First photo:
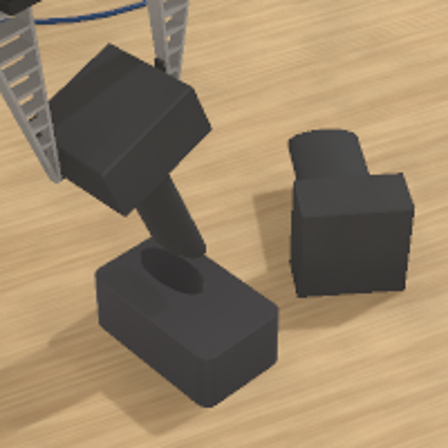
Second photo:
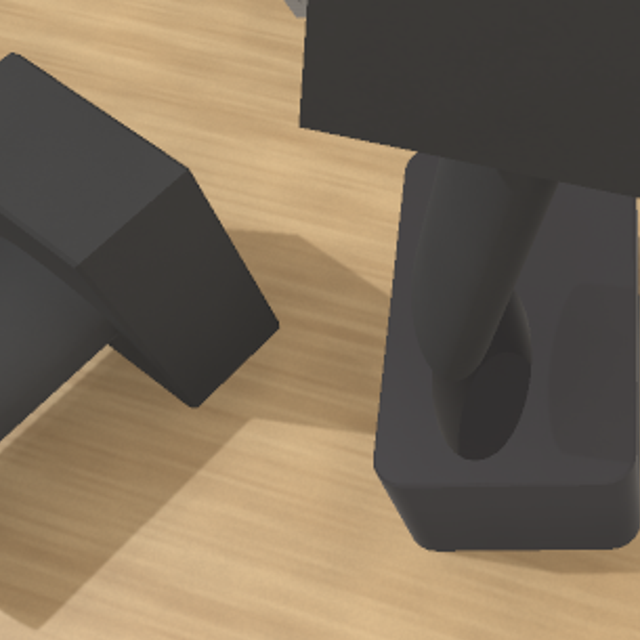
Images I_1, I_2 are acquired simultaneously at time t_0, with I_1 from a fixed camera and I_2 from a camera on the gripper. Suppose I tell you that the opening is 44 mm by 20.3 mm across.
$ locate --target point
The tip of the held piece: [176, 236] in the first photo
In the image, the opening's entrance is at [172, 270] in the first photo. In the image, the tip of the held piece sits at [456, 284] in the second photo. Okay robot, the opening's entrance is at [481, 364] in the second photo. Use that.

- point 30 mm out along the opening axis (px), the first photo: [170, 224]
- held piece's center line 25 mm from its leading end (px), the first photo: [159, 206]
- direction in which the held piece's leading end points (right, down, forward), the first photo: [0.35, 0.58, 0.74]
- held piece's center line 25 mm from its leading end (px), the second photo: [483, 204]
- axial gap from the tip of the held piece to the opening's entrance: 23.3 mm
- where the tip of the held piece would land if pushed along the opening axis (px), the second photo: [477, 353]
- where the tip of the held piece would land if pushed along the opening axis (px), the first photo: [177, 272]

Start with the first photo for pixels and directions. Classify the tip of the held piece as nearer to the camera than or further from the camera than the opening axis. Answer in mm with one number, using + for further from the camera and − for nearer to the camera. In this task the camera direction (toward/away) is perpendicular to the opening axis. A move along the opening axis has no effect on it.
-1.3

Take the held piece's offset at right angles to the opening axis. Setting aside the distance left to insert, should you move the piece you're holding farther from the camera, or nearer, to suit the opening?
Farther

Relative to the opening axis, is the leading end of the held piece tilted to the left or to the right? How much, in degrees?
17° right

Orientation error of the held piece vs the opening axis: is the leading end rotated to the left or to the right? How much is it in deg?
17° right

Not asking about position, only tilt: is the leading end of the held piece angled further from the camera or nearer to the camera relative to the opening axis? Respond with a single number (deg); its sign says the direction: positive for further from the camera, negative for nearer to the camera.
12

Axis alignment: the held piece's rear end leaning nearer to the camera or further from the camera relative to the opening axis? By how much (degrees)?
12° nearer

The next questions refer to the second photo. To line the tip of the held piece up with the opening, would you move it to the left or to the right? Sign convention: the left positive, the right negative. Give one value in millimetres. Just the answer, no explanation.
-0.2
